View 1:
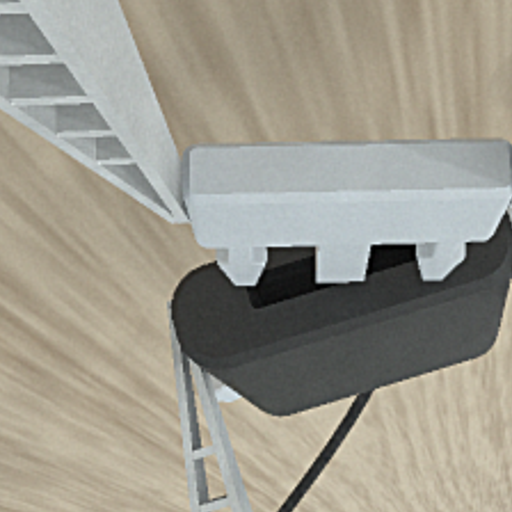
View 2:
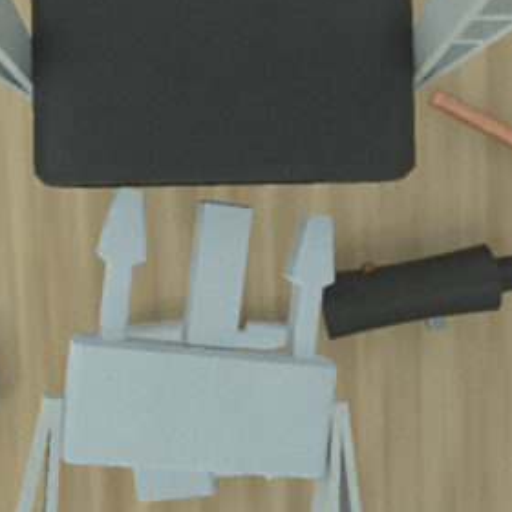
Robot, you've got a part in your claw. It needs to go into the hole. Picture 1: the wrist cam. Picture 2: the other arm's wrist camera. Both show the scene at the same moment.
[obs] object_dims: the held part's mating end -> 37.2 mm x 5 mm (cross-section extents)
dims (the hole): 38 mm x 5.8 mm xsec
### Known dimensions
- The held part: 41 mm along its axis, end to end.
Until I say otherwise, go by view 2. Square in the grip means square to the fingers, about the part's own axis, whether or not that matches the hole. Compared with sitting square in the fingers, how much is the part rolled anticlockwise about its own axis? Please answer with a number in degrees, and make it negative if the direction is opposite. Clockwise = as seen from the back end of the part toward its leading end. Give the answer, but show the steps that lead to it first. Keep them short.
Across its leading end, its midline runs from [117, 188] to [327, 216]
Square in the fingers, that would run from [117, 188] to [327, 216]
So it's rolled about 0°
Answer: 0
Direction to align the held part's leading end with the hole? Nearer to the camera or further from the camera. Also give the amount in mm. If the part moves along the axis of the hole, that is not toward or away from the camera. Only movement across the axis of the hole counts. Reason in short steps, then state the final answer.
View 2: leading end at [225, 202], hole at [202, 183]
View 1: leading end at [339, 267], hole at [360, 259]
Let g be the gap along the axis, d the offset away from view 2's camera, and s the offset to the right in view 2
s ≈ 3.5 mm
In view 2 it looks 3.0 mm out along the axis: 1.0 g + 0.07 d = 3.0
In view 1 it looks -0.3 mm out along the axis: 0.27 g + 0.96 d + 0.01 s = -0.3
Solving: g = 3.1 mm, d = -1.2 mm
Answer: 1.2 mm further
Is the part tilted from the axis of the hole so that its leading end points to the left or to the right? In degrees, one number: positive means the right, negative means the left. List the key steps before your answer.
Leading end at [225, 202]
30 mm back along its center line: [201, 396]
If it were straight, that would be at [229, 398]
The difference has a component of 28.1 px to the left
At about 6.53 px/mm, that's 28.1 / 6.53 = 4.3 mm
Its back end leans asin(4.3 / 30) = 8° that way, so its leading end points to the right
Answer: 8
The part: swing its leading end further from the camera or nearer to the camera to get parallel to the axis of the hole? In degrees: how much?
1 degree further
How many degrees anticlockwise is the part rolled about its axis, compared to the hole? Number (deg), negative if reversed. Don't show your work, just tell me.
-14
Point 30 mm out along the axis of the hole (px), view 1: [342, 201]
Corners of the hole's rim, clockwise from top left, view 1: [243, 277], [467, 207], [478, 241], [252, 310]
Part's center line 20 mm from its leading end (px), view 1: [344, 224]
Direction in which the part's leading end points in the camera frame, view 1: [-0.07, 0.22, 0.97]
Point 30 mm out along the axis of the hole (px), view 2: [205, 377]
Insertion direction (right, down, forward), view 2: [-0.02, -1.00, 0.01]
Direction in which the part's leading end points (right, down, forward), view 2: [0.13, -0.99, 0.00]
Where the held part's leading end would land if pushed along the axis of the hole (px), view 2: [225, 182]
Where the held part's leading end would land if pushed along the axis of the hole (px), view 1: [341, 272]
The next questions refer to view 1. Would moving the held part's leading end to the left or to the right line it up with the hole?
Right
